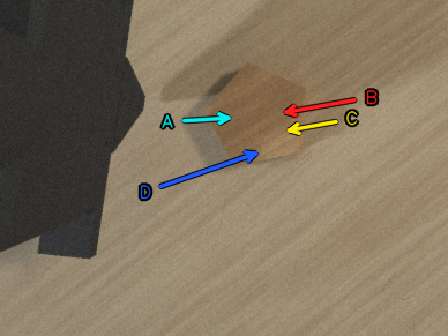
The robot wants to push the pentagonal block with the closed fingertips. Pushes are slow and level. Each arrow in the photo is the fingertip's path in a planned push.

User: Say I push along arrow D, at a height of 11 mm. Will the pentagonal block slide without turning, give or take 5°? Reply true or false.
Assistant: false

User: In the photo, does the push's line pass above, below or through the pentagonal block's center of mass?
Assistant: Below it

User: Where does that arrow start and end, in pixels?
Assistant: From (160, 186) to (255, 153)
